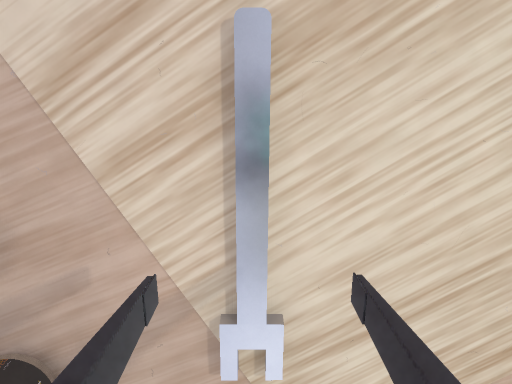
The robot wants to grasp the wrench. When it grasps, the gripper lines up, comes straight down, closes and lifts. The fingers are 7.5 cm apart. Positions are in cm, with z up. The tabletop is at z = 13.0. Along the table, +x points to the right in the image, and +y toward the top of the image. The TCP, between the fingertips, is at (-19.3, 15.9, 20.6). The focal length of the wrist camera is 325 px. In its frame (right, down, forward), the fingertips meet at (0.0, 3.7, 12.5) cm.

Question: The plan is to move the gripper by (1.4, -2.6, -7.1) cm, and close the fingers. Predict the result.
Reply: It's held firmly, and lifts cleanly.
